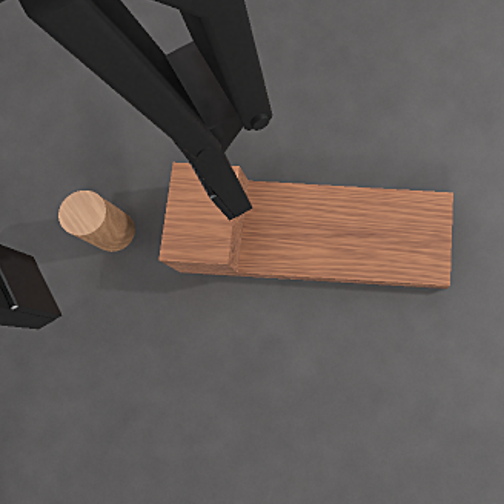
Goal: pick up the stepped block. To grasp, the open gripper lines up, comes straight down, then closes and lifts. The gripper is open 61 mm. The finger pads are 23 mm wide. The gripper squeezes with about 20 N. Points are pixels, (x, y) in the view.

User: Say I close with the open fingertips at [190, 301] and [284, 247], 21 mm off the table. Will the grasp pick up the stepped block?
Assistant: No
